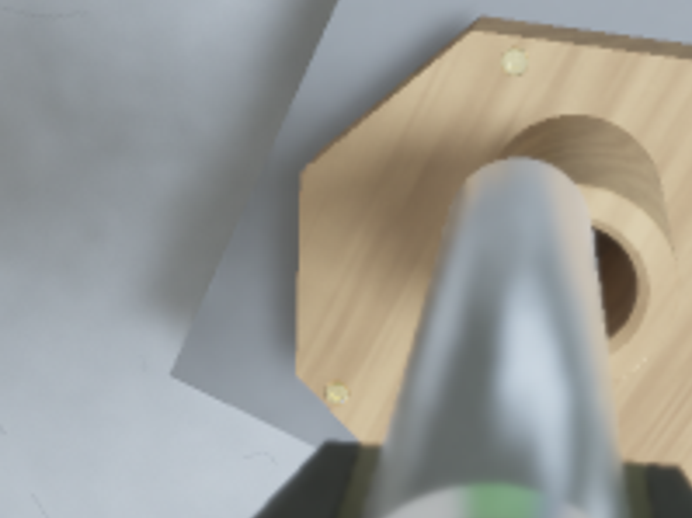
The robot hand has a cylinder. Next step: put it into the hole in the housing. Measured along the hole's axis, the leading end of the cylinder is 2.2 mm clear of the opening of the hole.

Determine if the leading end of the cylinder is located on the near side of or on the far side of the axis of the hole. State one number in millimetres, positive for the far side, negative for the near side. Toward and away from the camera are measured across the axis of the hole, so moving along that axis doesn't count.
-11.8
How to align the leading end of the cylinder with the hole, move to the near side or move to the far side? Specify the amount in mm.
far side, 11.8 mm
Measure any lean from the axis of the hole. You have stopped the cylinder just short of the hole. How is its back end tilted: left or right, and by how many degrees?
Right, 1.9°
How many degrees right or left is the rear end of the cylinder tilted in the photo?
1.9° right.
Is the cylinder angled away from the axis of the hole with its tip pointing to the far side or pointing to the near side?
far side
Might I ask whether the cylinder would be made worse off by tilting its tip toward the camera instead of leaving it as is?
No
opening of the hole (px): (569, 292)
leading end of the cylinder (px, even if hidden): (519, 226)
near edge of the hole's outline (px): (577, 226)
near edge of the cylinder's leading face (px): (525, 167)
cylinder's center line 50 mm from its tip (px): (511, 332)
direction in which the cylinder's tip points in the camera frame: [0.00, -0.44, 0.90]
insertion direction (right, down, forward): [0.04, -0.47, 0.88]
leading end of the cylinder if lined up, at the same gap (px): (568, 297)
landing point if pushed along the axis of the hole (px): (520, 222)
